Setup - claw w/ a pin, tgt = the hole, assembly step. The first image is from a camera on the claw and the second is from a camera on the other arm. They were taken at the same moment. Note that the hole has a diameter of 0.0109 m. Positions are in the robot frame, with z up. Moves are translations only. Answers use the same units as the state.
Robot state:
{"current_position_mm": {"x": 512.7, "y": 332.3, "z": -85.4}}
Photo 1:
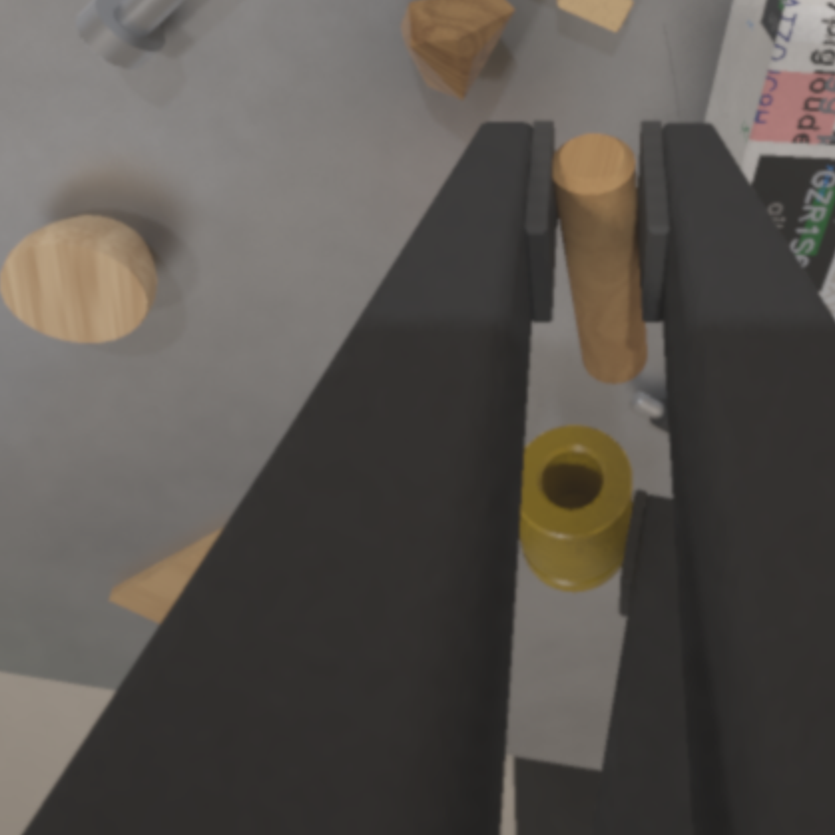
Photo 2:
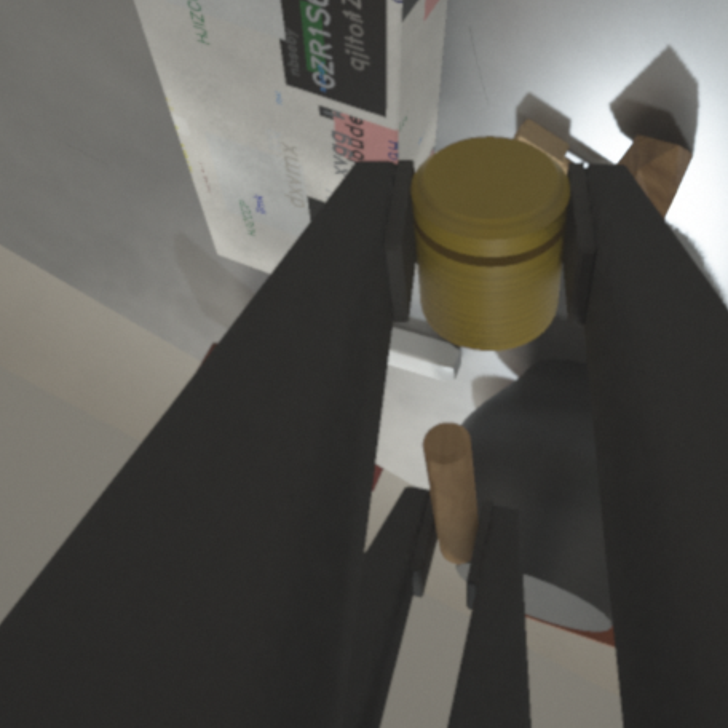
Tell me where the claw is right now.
{"x": 512.7, "y": 332.3, "z": -85.4}
